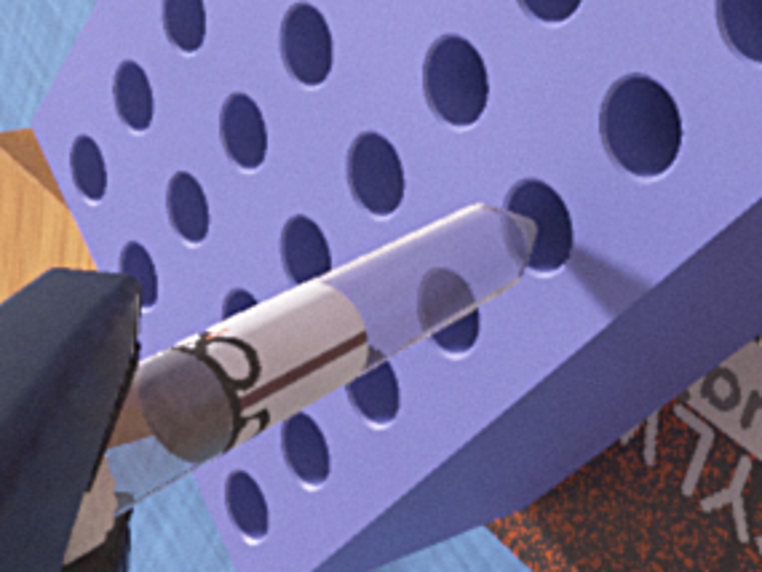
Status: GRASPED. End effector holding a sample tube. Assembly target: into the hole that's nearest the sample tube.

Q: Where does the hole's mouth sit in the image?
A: (536, 228)
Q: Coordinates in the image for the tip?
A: (527, 228)
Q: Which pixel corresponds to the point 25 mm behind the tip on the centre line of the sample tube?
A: (426, 280)
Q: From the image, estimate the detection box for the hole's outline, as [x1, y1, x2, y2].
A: [503, 181, 570, 273]
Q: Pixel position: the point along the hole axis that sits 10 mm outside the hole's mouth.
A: (481, 241)
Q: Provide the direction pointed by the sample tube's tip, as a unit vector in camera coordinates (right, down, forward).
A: [0.53, -0.26, 0.81]
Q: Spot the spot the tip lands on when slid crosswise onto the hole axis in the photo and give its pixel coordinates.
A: (527, 230)
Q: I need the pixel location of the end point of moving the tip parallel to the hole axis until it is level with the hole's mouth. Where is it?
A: (536, 226)
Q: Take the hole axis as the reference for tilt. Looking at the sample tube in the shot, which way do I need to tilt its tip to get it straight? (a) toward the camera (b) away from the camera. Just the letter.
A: a
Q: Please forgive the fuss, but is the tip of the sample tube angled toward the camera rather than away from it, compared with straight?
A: No
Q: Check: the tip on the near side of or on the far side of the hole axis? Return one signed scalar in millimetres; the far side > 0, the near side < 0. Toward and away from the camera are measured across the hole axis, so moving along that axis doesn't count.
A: -0.1
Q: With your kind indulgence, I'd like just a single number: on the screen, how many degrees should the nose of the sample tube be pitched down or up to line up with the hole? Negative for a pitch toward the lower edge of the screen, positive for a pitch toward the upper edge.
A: -8°
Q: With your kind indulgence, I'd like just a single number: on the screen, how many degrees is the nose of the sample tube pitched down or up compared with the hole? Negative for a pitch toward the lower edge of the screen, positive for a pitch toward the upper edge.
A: +8°
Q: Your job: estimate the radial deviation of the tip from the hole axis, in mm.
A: 0.3
